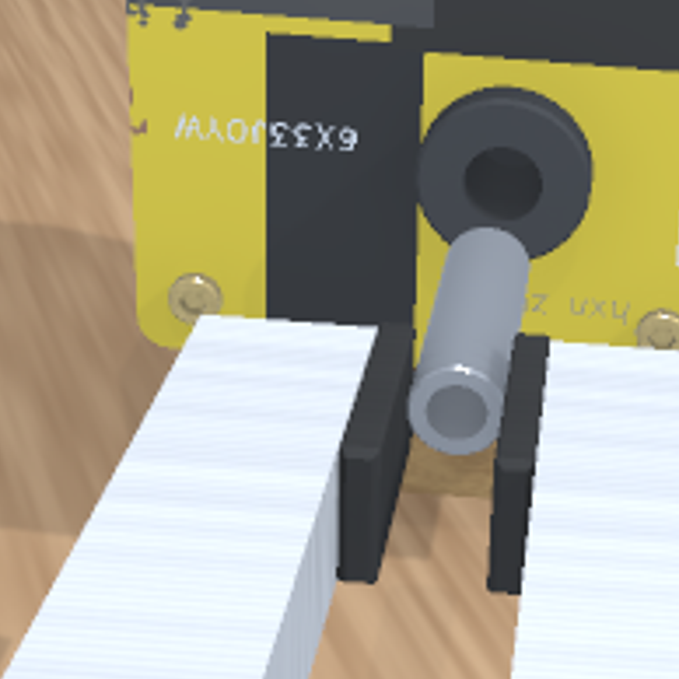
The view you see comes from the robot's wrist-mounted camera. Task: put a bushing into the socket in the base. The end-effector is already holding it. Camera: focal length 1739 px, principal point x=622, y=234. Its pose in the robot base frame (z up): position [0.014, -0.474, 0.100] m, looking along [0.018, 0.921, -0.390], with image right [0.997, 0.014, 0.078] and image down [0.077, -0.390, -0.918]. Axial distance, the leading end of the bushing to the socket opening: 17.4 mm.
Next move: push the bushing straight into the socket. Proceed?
Yes. It's lined up and straight, so guide it straight in.
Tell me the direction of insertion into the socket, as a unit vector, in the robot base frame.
[0.00, 1.00, 0.00]
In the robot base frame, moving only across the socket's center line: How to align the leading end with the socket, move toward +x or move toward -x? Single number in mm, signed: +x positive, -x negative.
-0.2
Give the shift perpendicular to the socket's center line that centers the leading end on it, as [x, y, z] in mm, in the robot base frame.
[-0.2, 0.0, 0.0]
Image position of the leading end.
x=487, y=266
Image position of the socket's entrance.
x=502, y=184
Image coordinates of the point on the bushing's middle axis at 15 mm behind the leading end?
x=469, y=354
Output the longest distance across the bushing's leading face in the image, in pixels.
84
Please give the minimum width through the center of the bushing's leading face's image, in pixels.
76
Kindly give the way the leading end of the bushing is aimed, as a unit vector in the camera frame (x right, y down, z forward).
[0.01, -0.39, 0.92]
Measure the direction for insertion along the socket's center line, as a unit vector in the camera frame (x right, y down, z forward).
[0.01, -0.39, 0.92]
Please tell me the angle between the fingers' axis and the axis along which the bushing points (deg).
0
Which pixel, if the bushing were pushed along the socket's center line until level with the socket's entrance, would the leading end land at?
x=504, y=184
